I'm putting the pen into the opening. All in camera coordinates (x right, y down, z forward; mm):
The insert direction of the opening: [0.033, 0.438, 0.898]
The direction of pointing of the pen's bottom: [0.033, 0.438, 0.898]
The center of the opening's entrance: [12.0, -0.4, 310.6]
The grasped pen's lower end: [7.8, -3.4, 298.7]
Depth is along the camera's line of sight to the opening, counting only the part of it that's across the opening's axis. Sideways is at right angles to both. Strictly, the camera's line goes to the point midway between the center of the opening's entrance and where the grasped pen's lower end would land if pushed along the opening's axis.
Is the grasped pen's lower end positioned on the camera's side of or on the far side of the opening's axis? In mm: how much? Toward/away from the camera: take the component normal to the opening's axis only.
2.6 mm to the camera's side
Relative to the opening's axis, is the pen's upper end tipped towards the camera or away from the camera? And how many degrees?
0 deg
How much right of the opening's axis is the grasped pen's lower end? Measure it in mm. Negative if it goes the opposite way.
-3.8
